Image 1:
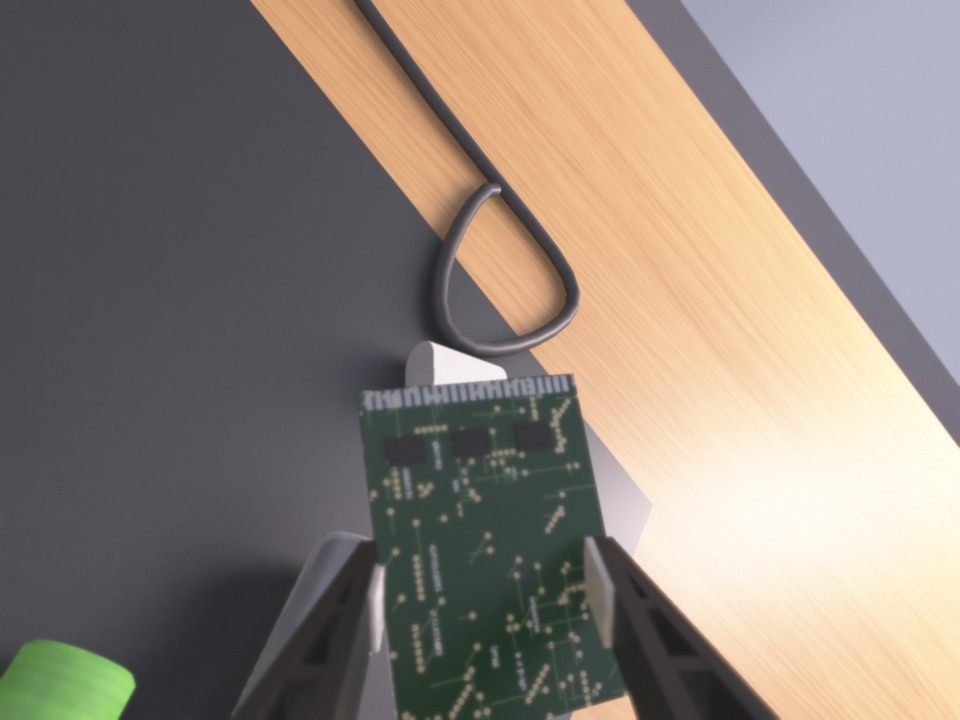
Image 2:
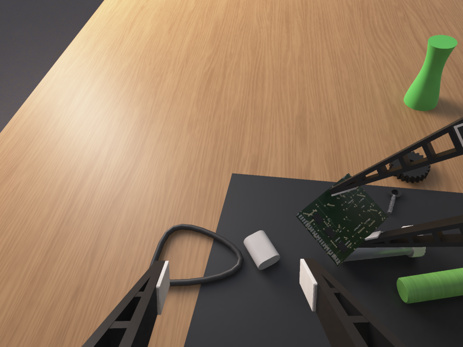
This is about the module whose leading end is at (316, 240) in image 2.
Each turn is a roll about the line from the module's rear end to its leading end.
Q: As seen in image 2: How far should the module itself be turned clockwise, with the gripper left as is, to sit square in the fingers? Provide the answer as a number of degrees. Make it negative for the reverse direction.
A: 17
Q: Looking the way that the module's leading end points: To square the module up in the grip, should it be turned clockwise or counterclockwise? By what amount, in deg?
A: Counterclockwise, 17°
